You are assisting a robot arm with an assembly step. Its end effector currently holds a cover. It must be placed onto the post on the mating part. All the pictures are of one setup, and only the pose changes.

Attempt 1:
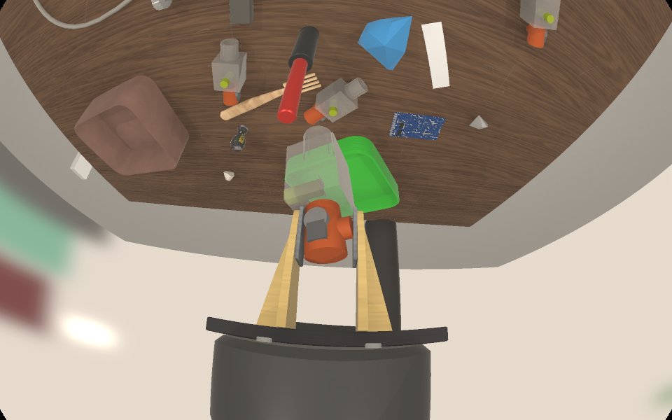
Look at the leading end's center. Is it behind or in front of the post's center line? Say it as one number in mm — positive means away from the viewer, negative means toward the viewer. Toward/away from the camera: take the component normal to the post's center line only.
10.7
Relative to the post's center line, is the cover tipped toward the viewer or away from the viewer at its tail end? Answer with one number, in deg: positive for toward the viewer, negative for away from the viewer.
8
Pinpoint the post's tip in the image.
(286, 117)
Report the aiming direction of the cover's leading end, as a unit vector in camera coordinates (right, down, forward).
[-0.09, -0.83, 0.54]
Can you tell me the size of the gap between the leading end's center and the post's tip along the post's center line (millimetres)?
1.8 mm

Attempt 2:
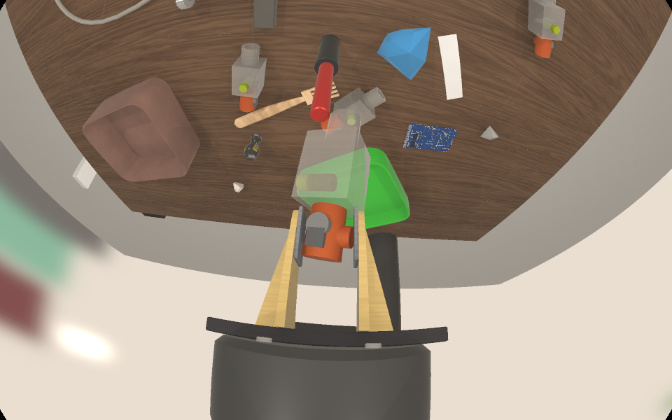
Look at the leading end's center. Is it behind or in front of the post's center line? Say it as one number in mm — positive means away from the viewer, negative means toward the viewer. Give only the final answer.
-1.6
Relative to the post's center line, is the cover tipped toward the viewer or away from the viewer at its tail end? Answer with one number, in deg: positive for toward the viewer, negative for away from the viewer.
-15
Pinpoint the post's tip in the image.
(319, 115)
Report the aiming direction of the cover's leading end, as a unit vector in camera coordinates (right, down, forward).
[0.16, -0.95, 0.28]
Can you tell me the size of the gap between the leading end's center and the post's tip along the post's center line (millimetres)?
3.5 mm

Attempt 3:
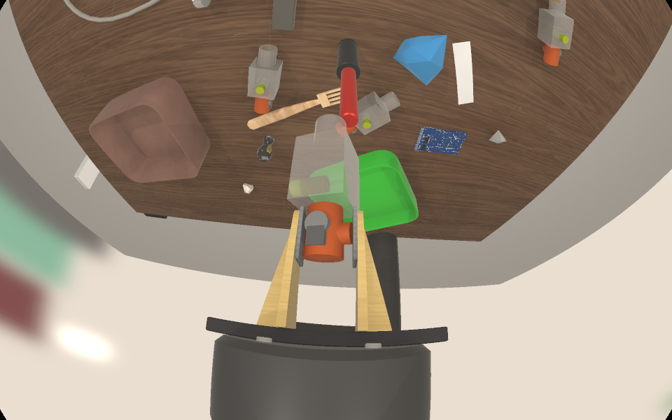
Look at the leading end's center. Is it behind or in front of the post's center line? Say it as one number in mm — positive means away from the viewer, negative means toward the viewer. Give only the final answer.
1.0
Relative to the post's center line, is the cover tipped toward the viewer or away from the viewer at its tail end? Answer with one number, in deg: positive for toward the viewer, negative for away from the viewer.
-8
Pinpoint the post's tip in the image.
(348, 121)
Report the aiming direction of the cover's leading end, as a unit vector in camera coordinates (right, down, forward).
[0.04, -0.92, 0.38]
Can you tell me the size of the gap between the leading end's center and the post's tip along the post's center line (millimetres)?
2.4 mm

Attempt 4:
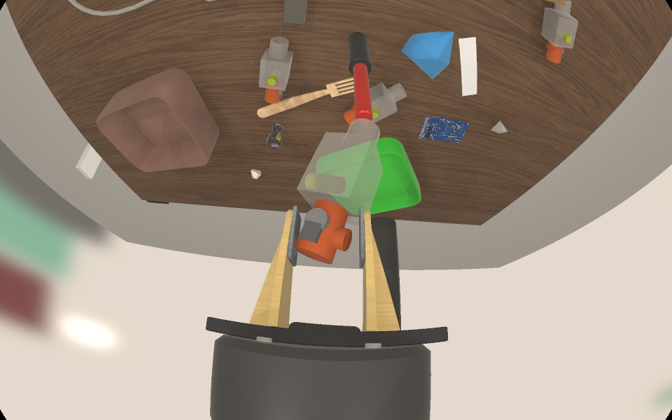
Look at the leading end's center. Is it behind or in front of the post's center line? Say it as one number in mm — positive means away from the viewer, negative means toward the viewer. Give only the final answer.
-5.2
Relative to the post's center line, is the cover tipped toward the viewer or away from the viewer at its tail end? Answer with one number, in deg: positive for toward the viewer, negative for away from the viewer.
-1
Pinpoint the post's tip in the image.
(364, 117)
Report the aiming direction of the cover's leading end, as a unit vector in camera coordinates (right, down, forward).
[0.35, -0.86, 0.36]
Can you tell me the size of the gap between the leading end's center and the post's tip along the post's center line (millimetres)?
15.6 mm

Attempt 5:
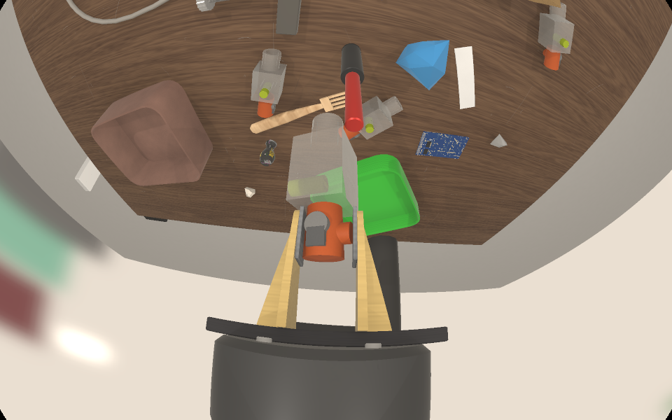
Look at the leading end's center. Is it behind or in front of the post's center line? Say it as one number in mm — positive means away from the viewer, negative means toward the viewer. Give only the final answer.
-2.9
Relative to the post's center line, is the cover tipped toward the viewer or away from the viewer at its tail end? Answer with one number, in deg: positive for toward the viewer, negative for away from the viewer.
-10
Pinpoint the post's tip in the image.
(354, 125)
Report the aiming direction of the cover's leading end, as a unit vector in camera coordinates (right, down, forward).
[0.01, -0.93, 0.36]
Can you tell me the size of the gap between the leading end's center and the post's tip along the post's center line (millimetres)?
1.7 mm

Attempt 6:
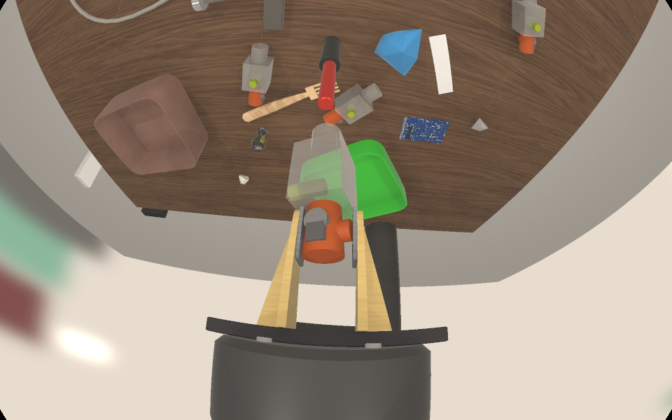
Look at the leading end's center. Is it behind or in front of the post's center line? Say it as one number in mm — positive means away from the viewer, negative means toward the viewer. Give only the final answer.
2.7
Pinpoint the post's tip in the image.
(325, 104)
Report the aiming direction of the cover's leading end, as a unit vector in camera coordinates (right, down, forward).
[0.00, -0.86, 0.51]
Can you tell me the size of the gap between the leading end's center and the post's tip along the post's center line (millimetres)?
27.8 mm

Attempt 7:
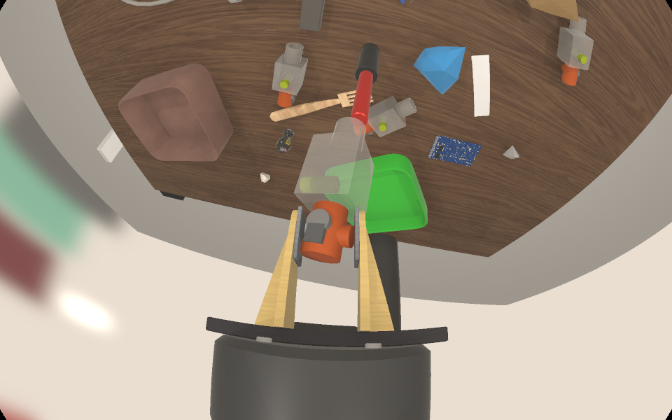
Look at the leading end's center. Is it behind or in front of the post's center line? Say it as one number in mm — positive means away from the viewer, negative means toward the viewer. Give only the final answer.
-3.6
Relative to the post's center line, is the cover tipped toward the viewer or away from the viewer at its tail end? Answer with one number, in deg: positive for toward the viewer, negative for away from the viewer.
-7
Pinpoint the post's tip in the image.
(359, 120)
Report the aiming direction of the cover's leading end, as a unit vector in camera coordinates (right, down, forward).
[0.21, -0.89, 0.40]
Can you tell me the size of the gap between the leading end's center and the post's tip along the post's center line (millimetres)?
13.2 mm

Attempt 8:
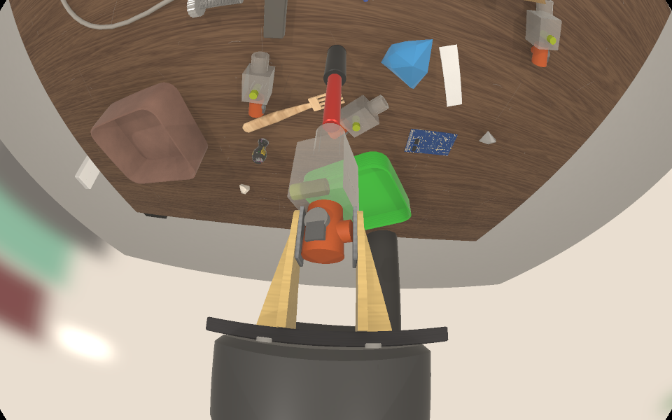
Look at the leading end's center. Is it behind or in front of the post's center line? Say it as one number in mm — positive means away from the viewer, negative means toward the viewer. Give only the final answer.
0.0
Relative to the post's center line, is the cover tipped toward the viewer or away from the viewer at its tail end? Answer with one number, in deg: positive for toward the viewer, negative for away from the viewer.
0
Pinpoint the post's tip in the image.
(331, 126)
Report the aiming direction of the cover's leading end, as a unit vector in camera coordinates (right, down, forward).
[0.03, -0.86, 0.51]
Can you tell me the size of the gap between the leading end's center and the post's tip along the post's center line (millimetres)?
7.0 mm
